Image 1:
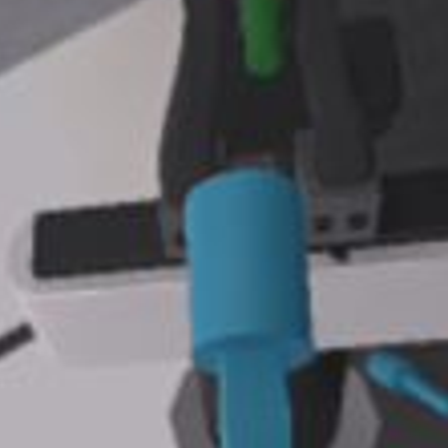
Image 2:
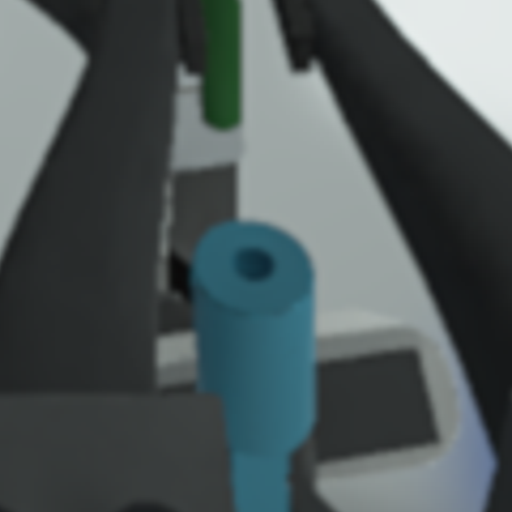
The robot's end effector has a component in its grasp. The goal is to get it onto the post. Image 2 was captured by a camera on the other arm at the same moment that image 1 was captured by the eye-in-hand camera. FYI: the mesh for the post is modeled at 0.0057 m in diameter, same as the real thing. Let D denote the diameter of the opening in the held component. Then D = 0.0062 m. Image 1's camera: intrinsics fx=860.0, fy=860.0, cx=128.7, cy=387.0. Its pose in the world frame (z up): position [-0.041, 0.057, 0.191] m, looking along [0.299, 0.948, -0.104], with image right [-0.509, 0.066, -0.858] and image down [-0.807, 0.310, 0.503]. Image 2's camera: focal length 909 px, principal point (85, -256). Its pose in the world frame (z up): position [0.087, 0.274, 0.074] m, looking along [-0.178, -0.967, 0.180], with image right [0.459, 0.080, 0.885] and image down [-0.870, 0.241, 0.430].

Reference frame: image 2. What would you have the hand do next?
Move the component 4 mm left and 4 mm closer to the camera. Then guide it straight on.
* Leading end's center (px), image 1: (243, 200)
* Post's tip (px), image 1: (265, 66)
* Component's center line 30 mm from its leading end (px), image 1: (253, 395)
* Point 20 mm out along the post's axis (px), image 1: (272, 176)
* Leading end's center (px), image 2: (253, 263)
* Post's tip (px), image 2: (221, 123)
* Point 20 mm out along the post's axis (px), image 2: (224, 250)
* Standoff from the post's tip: 26 mm
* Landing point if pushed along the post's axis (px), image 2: (251, 104)
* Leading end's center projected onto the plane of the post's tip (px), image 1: (236, 54)
